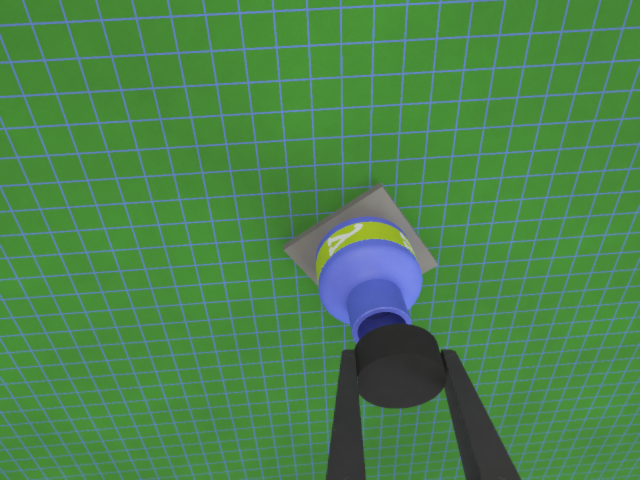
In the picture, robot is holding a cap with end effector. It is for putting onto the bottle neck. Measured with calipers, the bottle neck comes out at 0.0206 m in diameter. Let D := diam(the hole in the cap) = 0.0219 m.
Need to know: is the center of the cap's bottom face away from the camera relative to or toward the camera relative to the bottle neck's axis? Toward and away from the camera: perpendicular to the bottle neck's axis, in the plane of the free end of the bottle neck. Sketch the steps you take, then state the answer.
Leading end at (395,351), bottle neck at (382,330)
Gap along the axis ≈ 10.8 mm
Pushed straight on, it lands at (388,327)
Its miss has a component of 1.6 px toward the camera
Scale that way ≈ 2.12 px/mm
Offset = 1.6 / 2.12 = 0.8 mm
Answer: toward
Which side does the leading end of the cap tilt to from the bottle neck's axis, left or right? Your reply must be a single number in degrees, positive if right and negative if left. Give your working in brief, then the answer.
Leading end at (395,351)
10 mm back along its center line: (400,378)
If it were straight, that would be at (402,377)
The difference has a component of 2.9 px left
At about 3.39 px/mm, that's 2.9 / 3.39 = 0.9 mm
Its back end leans asin(0.9 / 10) = 5° that way, so its leading end points right
Answer: 5
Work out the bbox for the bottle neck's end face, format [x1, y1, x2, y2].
[353, 308, 411, 351]
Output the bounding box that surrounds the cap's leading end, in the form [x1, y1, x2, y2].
[353, 323, 438, 377]
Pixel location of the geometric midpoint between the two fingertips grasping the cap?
(397,355)
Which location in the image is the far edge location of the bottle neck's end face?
(387,349)
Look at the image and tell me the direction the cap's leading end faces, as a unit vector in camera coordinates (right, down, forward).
[0.00, -0.60, 0.80]
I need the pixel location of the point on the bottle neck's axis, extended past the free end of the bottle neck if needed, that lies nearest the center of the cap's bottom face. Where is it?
(388,355)
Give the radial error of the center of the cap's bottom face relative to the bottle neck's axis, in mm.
2.5 mm
